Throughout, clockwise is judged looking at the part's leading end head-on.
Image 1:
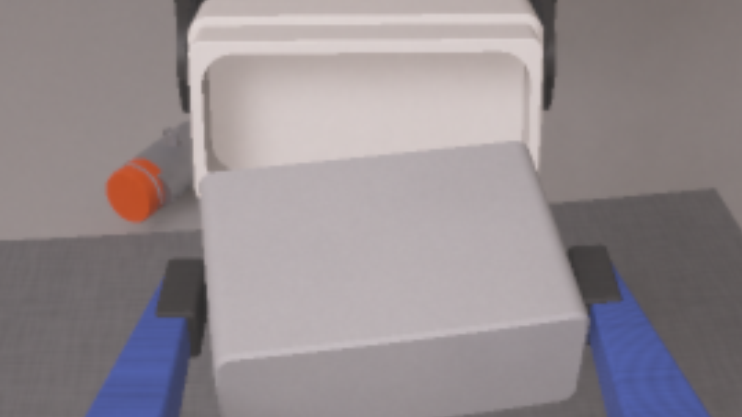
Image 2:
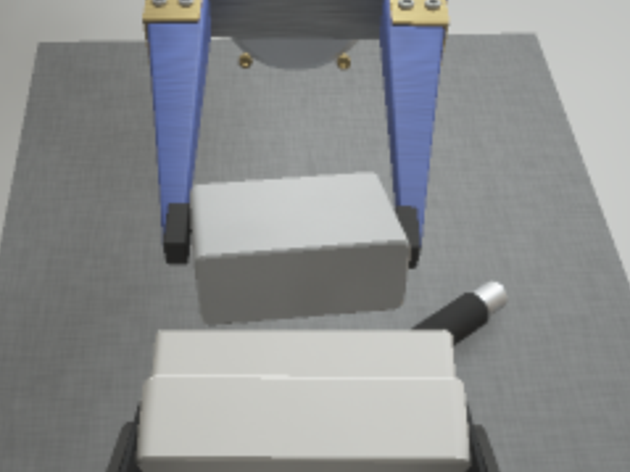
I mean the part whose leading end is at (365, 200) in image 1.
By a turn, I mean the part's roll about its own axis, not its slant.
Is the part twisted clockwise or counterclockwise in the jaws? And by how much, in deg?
counterclockwise, 2°
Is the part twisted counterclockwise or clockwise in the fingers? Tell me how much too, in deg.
counterclockwise, 2°
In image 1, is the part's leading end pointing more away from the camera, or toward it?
away
